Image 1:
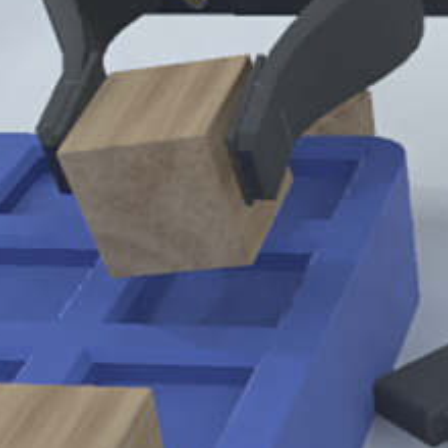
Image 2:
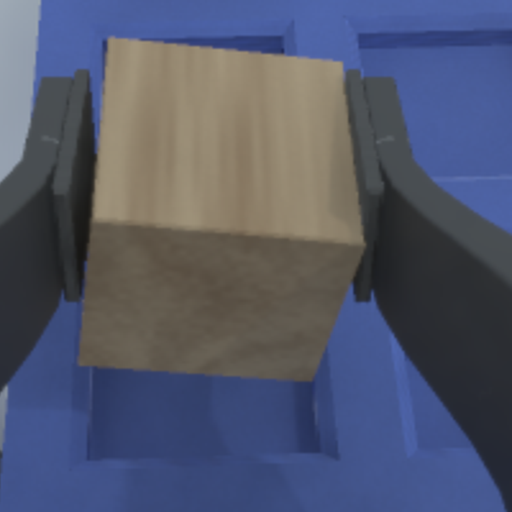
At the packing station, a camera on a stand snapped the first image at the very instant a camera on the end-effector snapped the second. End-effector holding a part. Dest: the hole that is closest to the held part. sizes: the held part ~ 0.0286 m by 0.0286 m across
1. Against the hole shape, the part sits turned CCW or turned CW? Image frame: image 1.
CW
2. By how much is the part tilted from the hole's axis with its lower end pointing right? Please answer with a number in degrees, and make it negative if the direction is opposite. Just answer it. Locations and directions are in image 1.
10
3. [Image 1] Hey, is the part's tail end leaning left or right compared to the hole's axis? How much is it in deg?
left, 10°
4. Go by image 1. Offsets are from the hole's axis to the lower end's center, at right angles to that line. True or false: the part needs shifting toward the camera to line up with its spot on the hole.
False
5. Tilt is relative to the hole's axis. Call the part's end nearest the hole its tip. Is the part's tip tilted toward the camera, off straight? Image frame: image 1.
No.
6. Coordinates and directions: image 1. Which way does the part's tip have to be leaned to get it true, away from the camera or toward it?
Toward
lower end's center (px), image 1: (203, 229)
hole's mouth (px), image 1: (216, 280)
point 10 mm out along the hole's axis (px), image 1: (208, 234)
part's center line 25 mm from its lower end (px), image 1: (159, 114)
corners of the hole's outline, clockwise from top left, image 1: (164, 241), (312, 244), (272, 322), (114, 318)
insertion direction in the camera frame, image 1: [0.07, 0.84, 0.54]
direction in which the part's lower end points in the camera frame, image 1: [0.23, 0.77, 0.60]
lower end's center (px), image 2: (196, 280)
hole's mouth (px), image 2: (200, 343)
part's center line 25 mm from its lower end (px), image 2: (225, 148)
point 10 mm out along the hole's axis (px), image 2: (199, 308)
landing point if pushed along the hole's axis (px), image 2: (198, 325)
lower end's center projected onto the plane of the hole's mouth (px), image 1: (213, 287)
